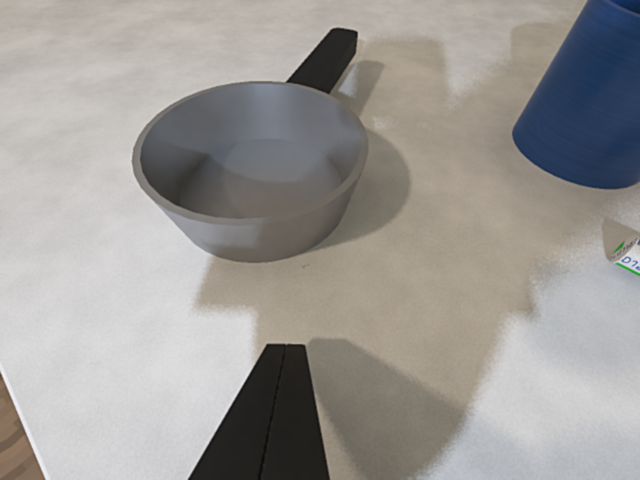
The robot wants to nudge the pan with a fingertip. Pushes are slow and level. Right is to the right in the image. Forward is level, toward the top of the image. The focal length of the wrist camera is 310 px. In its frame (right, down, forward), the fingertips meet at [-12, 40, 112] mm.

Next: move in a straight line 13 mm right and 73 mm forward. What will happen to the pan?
It slides, and turns counterclockwise by about 10° (seen from above).

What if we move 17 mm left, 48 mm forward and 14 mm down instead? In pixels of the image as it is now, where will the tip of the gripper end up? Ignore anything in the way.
[259, 259]

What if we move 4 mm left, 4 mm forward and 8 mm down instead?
[278, 347]
